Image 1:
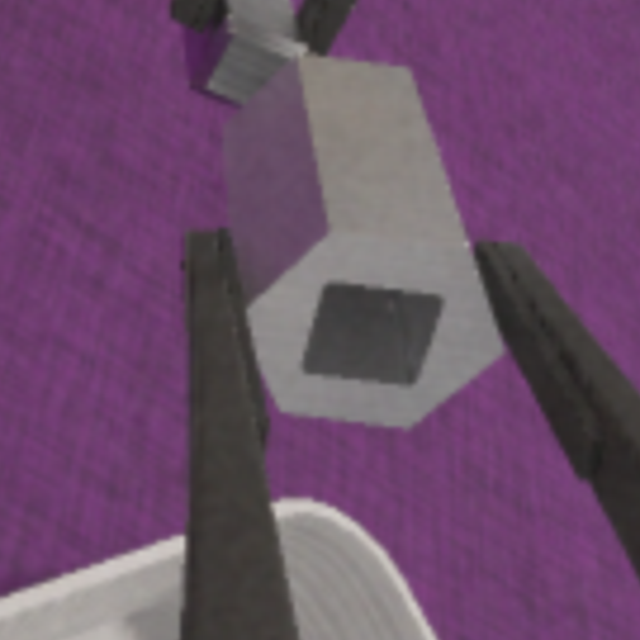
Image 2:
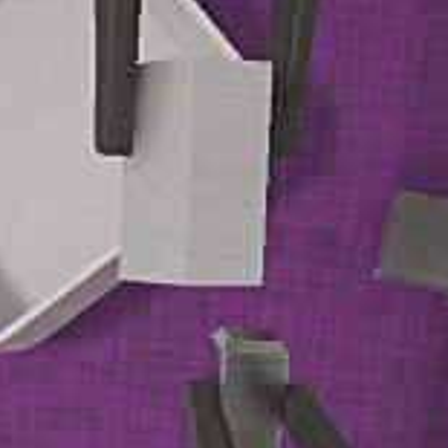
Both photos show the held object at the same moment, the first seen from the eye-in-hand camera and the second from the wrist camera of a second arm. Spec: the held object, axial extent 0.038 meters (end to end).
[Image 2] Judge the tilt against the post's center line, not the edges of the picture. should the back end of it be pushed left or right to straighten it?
right
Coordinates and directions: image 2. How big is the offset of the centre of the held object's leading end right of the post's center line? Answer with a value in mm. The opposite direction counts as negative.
-11.6
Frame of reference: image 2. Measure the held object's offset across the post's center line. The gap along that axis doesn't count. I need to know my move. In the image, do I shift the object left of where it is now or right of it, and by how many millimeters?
Right of it, 11.6 mm
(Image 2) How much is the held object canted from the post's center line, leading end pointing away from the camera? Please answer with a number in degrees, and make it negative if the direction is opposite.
-6
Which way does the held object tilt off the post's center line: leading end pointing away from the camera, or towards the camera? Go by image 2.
Towards
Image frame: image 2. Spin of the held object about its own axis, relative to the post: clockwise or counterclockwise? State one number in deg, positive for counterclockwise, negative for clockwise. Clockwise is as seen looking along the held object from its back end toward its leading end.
17
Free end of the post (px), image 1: (248, 73)
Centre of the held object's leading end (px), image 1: (330, 141)
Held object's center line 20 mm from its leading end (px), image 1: (349, 232)
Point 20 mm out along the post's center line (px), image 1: (264, 138)
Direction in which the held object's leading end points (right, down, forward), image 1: [0.04, -0.51, 0.86]
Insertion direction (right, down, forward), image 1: [0.01, -0.42, 0.91]
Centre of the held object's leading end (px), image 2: (192, 280)
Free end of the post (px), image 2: (250, 334)
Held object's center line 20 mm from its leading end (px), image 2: (196, 173)
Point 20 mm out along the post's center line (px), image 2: (259, 229)
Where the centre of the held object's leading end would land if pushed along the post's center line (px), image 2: (188, 330)
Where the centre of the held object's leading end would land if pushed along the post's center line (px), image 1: (320, 110)
